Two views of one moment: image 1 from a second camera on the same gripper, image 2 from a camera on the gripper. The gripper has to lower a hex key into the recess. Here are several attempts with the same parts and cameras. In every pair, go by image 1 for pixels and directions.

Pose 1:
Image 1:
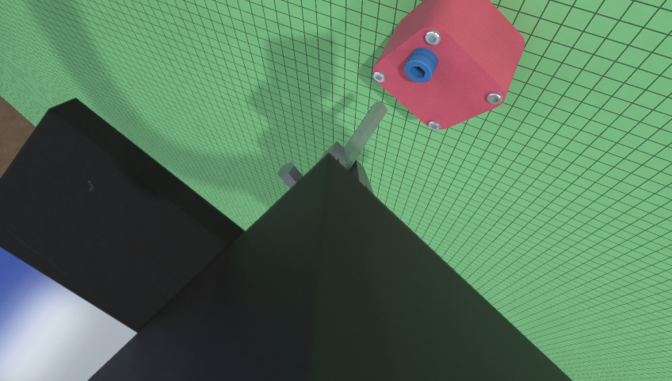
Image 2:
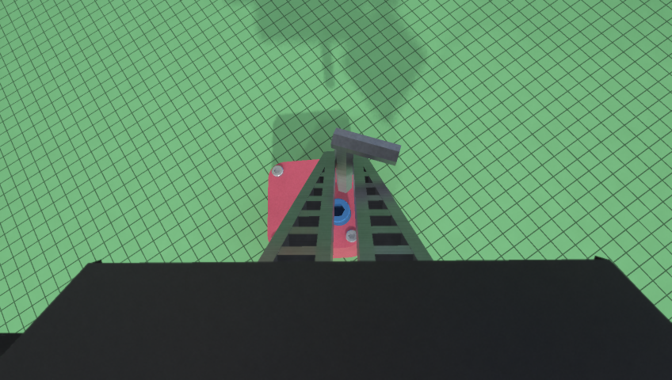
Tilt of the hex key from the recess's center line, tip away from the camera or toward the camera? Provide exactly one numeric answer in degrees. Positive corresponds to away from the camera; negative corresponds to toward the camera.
4
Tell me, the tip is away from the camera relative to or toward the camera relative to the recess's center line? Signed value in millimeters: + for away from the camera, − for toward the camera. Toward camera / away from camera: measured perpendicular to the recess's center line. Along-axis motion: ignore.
2
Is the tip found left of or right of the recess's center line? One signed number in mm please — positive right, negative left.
-7
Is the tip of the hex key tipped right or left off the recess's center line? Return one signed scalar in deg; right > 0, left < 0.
4
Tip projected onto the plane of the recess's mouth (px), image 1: [401, 68]
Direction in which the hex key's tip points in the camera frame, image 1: [0.48, -0.75, 0.45]
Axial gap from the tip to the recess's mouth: 23 mm

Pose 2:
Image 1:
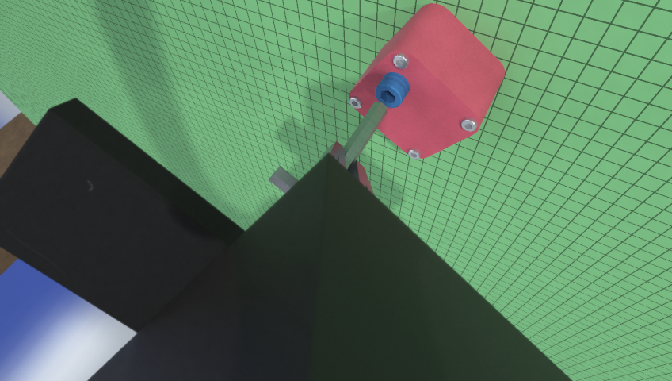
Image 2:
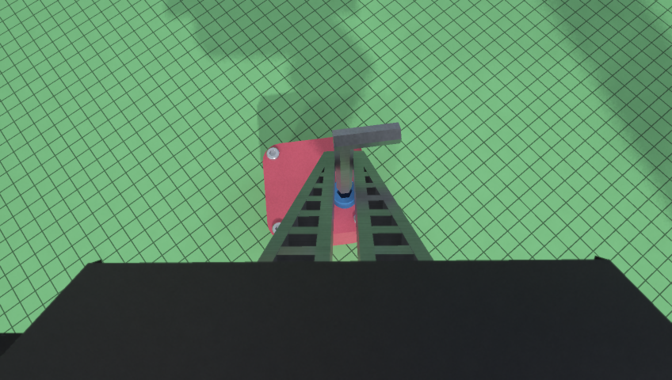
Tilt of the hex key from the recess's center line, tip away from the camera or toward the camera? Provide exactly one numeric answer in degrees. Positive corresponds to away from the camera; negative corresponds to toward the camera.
0
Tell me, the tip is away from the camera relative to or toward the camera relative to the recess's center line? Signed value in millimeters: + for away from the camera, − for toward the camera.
0
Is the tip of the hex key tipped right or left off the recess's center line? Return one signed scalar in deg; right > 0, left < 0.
0
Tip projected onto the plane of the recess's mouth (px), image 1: [387, 97]
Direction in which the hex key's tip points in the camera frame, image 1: [0.49, -0.75, 0.44]
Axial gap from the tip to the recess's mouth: 6 mm
